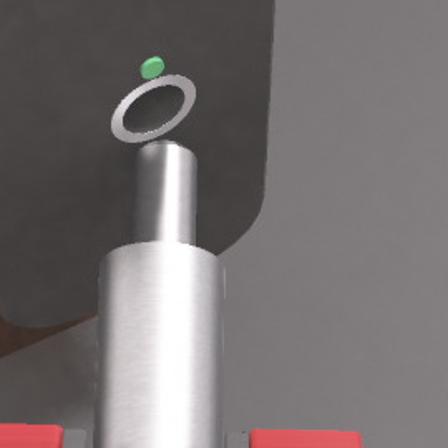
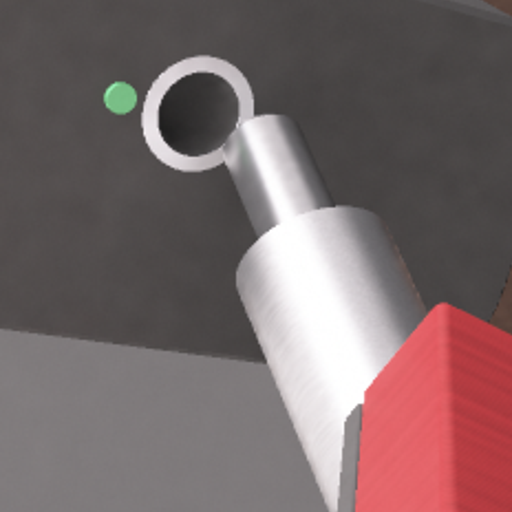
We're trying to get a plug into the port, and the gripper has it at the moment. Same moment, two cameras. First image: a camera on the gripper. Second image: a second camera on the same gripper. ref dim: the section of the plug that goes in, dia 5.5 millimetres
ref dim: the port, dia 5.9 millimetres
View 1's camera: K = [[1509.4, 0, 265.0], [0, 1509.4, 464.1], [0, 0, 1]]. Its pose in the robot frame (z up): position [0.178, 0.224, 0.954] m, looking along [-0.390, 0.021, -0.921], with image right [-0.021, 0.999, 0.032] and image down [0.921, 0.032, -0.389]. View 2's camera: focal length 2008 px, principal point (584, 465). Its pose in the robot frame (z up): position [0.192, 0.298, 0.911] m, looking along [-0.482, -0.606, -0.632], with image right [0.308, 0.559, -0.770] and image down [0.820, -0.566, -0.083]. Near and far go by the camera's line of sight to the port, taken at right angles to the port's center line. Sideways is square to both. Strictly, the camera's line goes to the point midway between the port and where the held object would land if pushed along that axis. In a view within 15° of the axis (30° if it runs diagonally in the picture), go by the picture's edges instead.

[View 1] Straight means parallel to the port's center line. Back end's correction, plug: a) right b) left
a
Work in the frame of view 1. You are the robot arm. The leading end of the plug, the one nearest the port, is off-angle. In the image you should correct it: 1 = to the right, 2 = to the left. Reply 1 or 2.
2
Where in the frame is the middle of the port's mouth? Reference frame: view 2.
(198, 114)
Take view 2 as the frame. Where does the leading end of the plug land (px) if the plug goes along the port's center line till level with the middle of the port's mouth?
(246, 124)
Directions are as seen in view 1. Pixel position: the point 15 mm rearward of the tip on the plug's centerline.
(161, 313)
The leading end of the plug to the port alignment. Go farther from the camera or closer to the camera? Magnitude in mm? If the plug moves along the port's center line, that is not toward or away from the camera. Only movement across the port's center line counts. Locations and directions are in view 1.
3.5 mm closer
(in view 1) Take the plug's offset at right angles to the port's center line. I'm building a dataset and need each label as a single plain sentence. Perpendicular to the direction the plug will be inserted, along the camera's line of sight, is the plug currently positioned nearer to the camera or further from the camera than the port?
It is positioned further from the camera.
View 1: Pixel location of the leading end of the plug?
(165, 151)
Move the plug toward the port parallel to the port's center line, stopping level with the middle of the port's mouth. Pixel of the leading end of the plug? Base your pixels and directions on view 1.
(155, 134)
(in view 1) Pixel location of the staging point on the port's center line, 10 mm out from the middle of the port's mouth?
(207, 200)
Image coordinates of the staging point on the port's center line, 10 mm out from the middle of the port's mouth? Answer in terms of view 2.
(262, 165)
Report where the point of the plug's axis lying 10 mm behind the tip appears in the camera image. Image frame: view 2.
(308, 248)
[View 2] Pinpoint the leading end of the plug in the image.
(258, 133)
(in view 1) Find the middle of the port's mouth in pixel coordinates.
(153, 109)
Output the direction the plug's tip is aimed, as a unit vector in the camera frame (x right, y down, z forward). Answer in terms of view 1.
[0.00, -0.96, 0.30]
